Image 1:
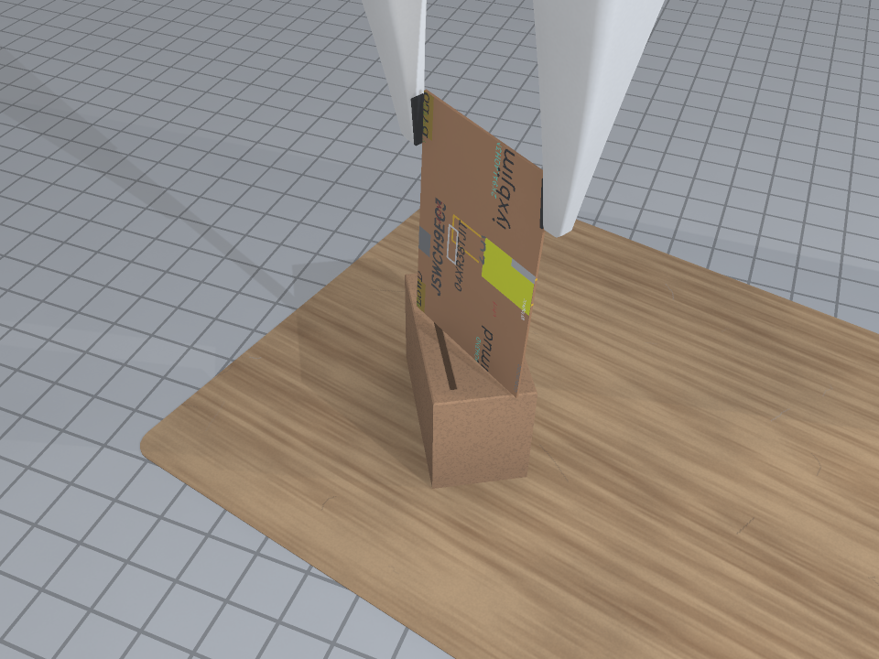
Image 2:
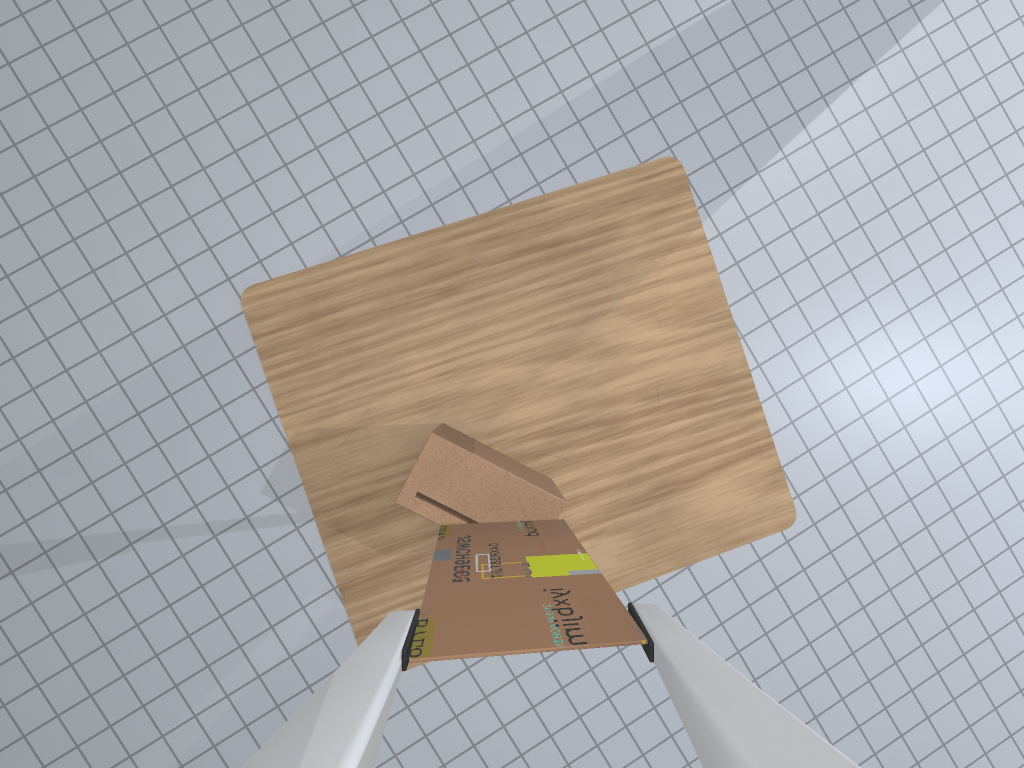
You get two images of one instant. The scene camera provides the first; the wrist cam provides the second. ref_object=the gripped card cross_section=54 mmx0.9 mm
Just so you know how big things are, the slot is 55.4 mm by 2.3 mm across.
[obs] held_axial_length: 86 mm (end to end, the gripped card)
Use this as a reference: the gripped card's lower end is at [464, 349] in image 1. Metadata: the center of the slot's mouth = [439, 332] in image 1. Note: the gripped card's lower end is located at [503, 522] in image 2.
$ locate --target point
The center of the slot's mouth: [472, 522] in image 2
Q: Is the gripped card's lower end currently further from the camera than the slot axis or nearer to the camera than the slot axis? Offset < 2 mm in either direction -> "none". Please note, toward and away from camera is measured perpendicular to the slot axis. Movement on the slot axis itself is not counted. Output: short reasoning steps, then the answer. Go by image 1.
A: Image 1: tip at [464, 349], slot at [439, 332]
Image 2: tip at [503, 522], slot at [472, 522]
Let g be the gap along the axis, d the offset away from image 1's camera, and s the offset to the right in image 1
s ≈ 8.9 mm
In image 1 it looks -5.6 mm out along the axis: 0.73 g + 0.68 d - 0.01 s = -5.6
In image 2 it looks 13.5 mm across the axis (right is positive): -0.85 d + 0.52 s = 13.5
Solving: g = 2.2 mm, d = -10.4 mm
Answer: nearer
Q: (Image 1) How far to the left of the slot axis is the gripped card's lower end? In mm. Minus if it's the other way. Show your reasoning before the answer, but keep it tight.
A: Tip at [464, 349], slot at [439, 332]
Gap along the axis ≈ 2.1 mm
Pushed straight in, it lands at [464, 354]
Its miss has a component of 25.6 px to the right
Scale that way ≈ 2.87 px/mm
Offset = 25.6 / 2.87 = 8.9 mm
Answer: -8.9
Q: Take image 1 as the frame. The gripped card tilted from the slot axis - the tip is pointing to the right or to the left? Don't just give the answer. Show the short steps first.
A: Tip at [464, 349]
50 mm back along its center line: [475, 234]
If it were straight, that would be at [470, 231]
The difference has a component of 5.3 px to the right
At about 3.3 px/mm, that's 5.3 / 3.3 = 1.6 mm
Its tail end leans asin(1.6 / 50) = 2° that way, so its tip points to the left
Answer: left
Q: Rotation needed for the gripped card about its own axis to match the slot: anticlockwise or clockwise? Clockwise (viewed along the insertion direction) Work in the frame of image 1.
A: clockwise
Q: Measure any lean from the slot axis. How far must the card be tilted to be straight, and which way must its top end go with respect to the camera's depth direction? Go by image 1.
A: 2 degrees, top end away from the camera
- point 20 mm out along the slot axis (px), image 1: [440, 289]
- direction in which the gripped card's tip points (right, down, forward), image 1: [-0.04, 0.71, 0.70]
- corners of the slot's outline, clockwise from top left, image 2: [417, 491], [528, 548], [526, 552], [415, 496]
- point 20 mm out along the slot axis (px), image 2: [469, 540]
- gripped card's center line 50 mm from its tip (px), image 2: [515, 576]
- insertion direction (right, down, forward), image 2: [-0.05, 0.01, 1.00]
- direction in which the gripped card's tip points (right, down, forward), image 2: [-0.10, 0.01, 1.00]
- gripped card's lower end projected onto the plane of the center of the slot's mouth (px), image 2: [503, 521]
